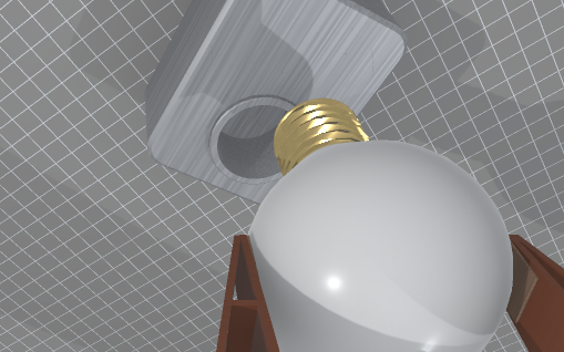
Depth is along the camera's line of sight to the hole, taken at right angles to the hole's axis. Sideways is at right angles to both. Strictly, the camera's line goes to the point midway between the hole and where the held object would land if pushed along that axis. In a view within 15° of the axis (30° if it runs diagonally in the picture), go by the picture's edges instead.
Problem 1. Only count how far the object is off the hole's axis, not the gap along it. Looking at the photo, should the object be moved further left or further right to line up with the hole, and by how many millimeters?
Further left, 16.5 mm

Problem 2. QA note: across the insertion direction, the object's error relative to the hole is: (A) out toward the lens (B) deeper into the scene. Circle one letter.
A

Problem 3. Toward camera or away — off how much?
4.6 mm toward the camera.

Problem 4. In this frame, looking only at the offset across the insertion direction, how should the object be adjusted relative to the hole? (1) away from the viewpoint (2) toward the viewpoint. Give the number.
1
